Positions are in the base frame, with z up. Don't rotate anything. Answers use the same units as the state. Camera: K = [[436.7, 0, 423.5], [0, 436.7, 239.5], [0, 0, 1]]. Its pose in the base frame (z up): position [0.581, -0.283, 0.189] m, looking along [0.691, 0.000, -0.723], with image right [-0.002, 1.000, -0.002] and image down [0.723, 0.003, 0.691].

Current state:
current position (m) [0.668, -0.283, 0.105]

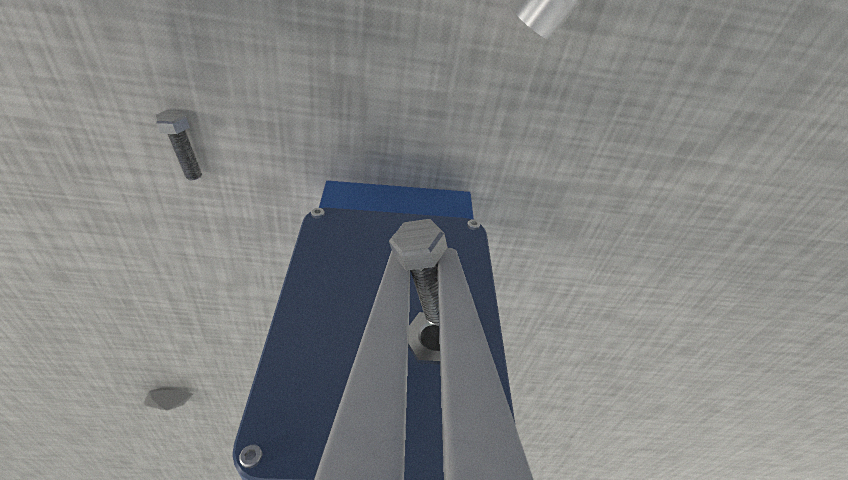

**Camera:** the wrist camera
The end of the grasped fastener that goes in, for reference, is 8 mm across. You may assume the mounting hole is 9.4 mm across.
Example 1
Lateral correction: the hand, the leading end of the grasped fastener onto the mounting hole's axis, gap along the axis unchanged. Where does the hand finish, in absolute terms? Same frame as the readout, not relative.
[0.668, -0.283, 0.107]
